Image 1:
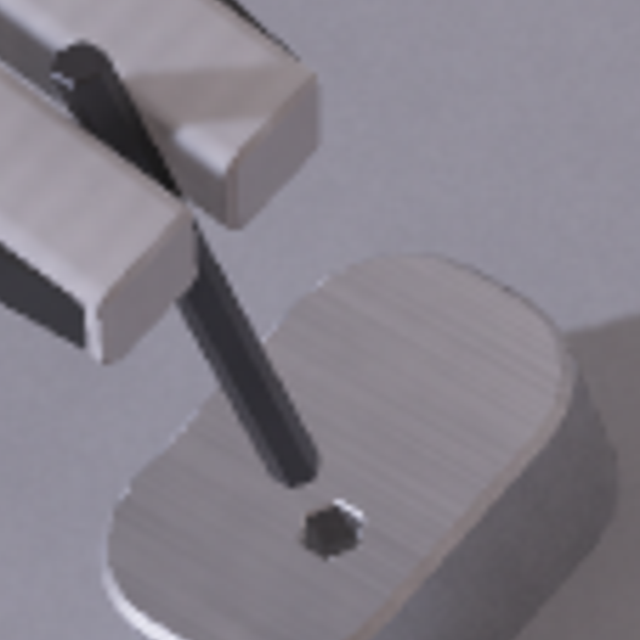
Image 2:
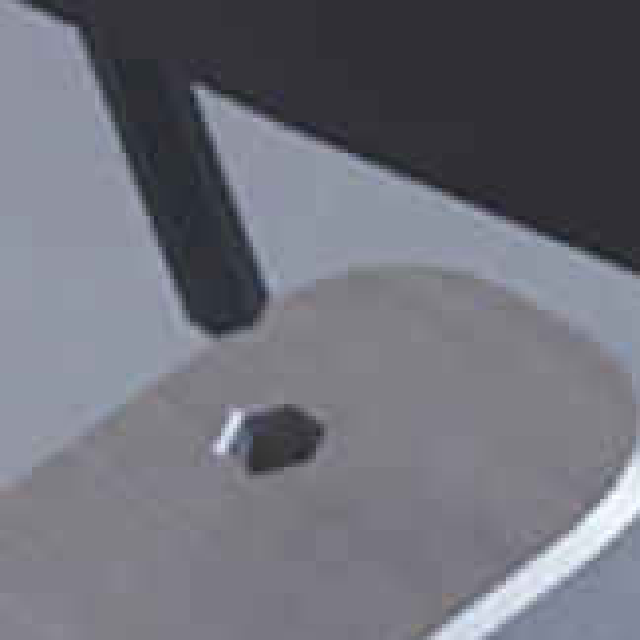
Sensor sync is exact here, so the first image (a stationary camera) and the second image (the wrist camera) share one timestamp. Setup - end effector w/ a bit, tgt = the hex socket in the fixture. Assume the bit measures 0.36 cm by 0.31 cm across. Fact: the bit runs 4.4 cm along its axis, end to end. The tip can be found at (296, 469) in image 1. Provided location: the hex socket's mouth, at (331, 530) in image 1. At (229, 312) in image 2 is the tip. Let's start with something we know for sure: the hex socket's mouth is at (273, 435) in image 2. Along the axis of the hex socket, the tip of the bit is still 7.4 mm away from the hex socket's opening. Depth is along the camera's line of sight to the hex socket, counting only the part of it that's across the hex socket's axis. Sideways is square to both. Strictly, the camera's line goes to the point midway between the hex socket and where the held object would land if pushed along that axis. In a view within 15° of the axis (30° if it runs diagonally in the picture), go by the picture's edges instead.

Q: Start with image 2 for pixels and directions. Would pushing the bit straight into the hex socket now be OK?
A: Yes. It's lined up and straight, so guide it straight in.
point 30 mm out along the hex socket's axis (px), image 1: (192, 272)
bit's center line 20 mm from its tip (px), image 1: (203, 295)
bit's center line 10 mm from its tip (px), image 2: (163, 134)
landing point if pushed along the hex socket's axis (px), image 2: (276, 437)
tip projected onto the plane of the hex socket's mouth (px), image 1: (329, 528)
